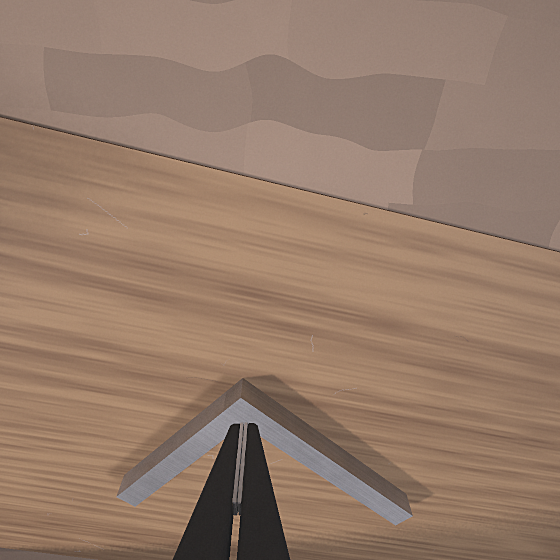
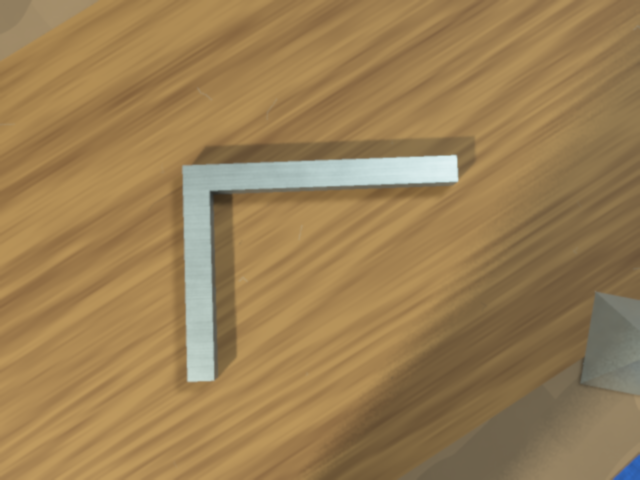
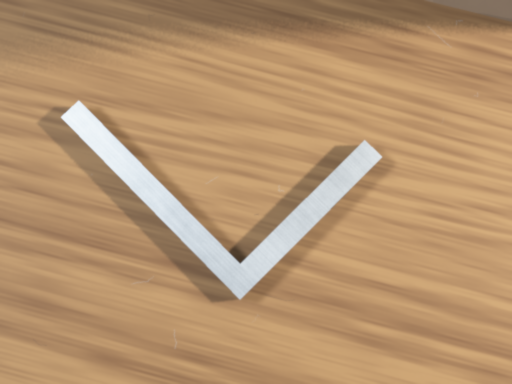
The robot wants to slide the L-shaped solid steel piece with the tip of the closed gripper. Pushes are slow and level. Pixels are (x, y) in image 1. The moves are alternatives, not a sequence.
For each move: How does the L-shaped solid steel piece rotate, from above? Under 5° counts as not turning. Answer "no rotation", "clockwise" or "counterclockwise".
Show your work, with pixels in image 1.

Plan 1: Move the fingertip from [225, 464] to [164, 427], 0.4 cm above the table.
Center of mass: [266, 455]
Looking along the push, its line passes 3.0 cm left of the center of mass.
Pushing on the left turns it clockwise.
Answer: clockwise

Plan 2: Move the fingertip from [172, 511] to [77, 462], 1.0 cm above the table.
Center of mass: [266, 455]
Looking along the push, its line passes 9.2 cm left of the center of mass.
Pushing on the left turns it clockwise.
Answer: clockwise

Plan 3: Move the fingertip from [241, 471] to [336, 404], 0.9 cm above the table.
Center of mass: [266, 455]
Looking along the push, its line passes 0.2 cm left of the center of mass.
That leaves almost no lever to turn it.
Answer: no rotation

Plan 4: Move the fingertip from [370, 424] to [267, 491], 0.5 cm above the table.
Center of mass: [266, 455]
Looking along the push, its line passes 3.0 cm left of the center of mass.
Pushing on the left turns it clockwise.
Answer: clockwise

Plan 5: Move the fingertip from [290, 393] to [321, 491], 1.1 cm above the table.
Center of mass: [266, 455]
Looking along the push, its line passes 2.9 cm left of the center of mass.
Pushing on the left turns it clockwise.
Answer: clockwise

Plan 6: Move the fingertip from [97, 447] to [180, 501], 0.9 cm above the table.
Center of mass: [266, 455]
Looking along the push, its line passes 7.9 cm right of the center of mass.
Pushing on the right turns it counterclockwise.
Answer: counterclockwise

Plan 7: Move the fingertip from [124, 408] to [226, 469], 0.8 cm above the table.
Center of mass: [266, 455]
Looking along the push, its line passes 3.0 cm right of the center of mass.
Pushing on the right turns it counterclockwise.
Answer: counterclockwise

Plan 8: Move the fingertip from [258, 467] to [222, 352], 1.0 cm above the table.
Center of mass: [266, 455]
Looking along the push, its line passes 0.7 cm left of the center of mass.
Pushing on the left turns it clockwise.
Answer: clockwise
